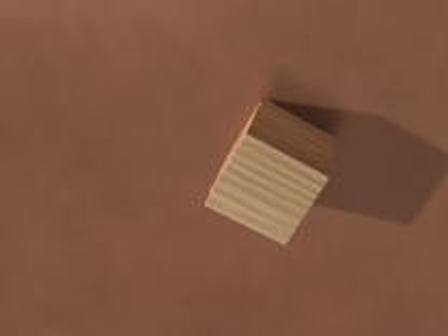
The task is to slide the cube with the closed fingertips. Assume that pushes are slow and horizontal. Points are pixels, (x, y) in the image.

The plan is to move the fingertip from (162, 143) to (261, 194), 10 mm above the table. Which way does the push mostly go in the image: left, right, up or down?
right

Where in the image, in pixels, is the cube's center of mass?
(273, 170)

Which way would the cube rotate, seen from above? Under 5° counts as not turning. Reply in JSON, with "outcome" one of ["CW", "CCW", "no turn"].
{"outcome": "CCW"}
